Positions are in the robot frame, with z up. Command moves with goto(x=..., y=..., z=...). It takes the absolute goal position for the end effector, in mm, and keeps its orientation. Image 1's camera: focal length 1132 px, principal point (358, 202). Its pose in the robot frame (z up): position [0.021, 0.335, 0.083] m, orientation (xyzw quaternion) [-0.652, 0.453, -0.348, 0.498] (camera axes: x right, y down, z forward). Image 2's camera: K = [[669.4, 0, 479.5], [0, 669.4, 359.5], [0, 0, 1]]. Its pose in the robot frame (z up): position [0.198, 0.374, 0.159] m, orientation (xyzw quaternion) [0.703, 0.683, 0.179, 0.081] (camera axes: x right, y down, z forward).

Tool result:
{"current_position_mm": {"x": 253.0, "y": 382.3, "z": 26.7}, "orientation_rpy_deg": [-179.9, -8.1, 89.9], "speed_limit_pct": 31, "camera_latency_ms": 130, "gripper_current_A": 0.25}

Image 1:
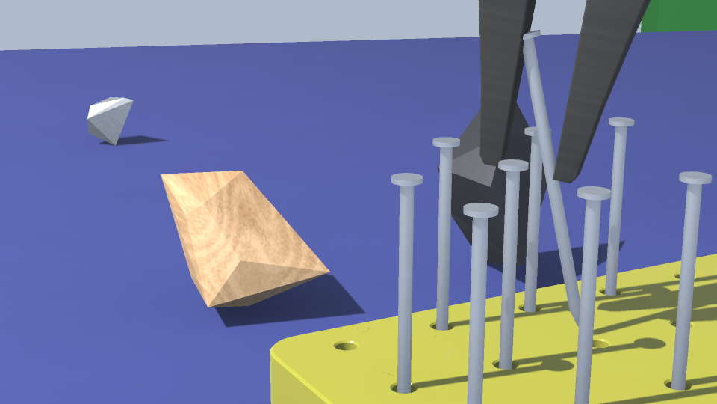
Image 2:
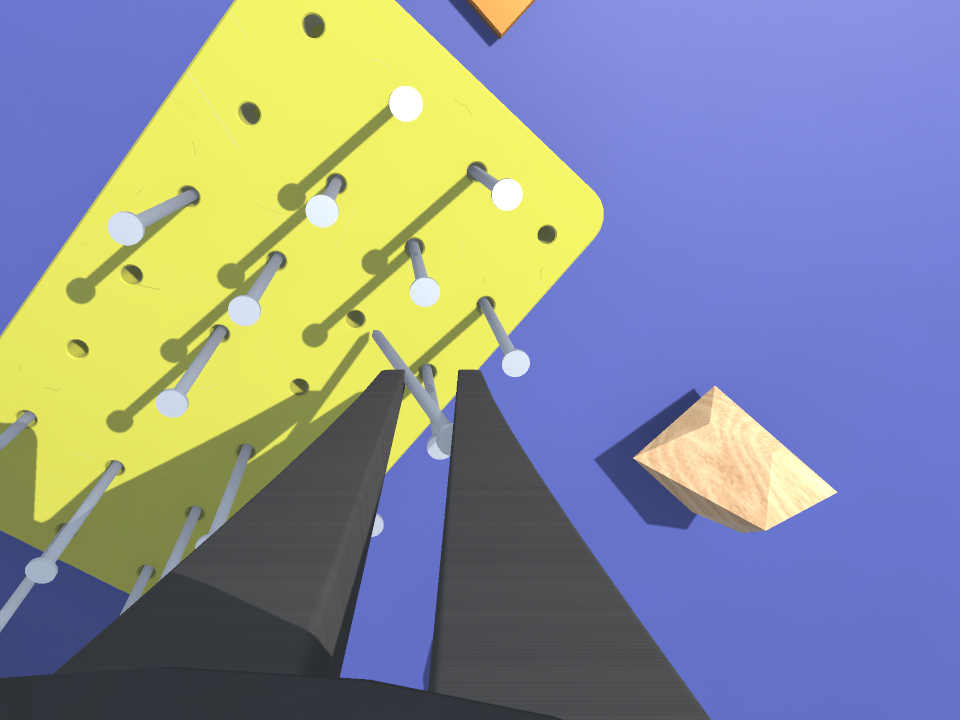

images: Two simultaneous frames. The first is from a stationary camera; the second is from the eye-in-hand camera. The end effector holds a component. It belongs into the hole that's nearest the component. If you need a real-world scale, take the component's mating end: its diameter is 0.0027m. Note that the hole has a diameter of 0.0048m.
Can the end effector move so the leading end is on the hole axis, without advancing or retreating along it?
goto(x=250.6, y=377.7, z=26.7)
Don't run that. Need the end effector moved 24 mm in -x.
goto(x=229.0, y=382.3, z=26.7)
